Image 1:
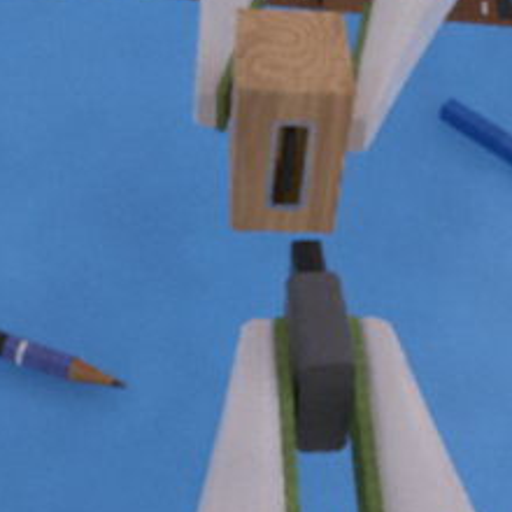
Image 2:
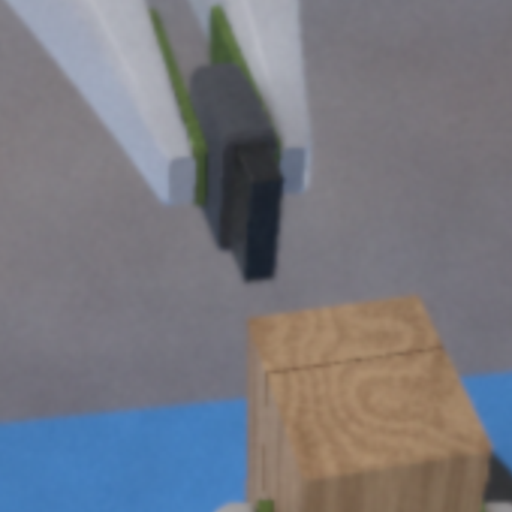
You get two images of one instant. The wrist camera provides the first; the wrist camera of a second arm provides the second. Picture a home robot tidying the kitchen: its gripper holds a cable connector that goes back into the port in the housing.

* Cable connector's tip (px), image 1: [302, 281]
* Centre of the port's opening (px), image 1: [289, 166]
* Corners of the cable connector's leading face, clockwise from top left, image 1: [290, 239], [320, 238], [314, 319], [285, 321]
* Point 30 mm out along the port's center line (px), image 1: [299, 294]
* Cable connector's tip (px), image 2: [263, 232]
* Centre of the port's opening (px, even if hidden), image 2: [325, 410]
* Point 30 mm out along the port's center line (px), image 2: [265, 252]
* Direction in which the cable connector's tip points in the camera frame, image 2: [0.26, 0.74, -0.62]
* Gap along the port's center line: 3.02 cm
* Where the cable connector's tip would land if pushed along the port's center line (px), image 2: [325, 390]
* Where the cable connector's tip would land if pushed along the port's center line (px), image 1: [292, 152]

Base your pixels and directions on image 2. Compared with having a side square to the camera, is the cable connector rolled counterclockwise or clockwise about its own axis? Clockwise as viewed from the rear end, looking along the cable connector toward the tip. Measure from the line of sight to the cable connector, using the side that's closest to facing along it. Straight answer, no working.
Counterclockwise

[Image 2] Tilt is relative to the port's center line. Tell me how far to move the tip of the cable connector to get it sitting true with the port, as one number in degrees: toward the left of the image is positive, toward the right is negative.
2°

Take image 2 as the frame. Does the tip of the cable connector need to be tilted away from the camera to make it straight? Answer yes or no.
no

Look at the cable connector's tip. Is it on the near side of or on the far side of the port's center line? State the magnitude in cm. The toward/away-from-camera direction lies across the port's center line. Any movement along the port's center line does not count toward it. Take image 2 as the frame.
Near side, 0.29 cm

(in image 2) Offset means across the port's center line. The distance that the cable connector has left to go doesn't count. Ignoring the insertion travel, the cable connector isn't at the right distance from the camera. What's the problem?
It's too close to the camera.

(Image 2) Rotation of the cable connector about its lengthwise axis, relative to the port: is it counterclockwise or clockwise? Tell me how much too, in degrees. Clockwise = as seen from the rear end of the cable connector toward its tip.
Counterclockwise, 2°
